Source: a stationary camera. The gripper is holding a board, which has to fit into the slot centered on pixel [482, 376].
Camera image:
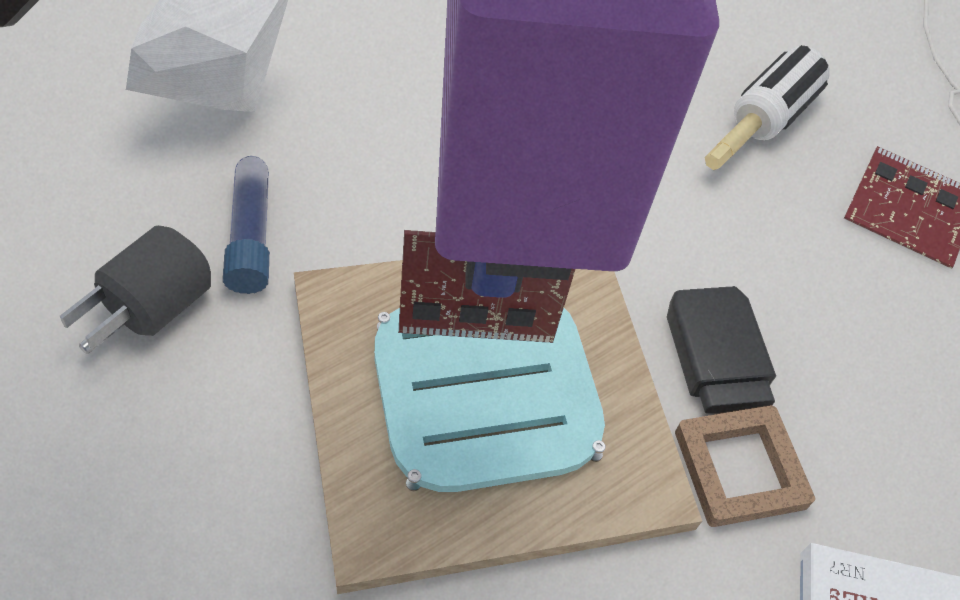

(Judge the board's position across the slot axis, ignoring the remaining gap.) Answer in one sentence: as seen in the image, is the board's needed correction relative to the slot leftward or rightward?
Its needed correction is rightward.
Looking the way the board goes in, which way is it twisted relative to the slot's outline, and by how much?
Clockwise, 13°
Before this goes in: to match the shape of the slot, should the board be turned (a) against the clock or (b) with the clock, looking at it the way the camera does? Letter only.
a
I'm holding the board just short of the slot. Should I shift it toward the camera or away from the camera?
I should shift it away from the camera.
